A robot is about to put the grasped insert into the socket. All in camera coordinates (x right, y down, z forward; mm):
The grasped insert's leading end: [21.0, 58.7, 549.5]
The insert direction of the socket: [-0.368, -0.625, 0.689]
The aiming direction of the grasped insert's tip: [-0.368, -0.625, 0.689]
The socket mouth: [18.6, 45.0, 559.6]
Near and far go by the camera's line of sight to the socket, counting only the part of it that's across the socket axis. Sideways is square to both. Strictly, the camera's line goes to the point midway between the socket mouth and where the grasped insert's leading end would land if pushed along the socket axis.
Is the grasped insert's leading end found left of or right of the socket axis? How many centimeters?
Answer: left, 0.5 cm
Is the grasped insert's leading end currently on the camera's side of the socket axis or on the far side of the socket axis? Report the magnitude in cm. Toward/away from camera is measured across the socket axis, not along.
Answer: far side, 0.2 cm
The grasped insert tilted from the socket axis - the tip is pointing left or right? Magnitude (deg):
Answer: 0°
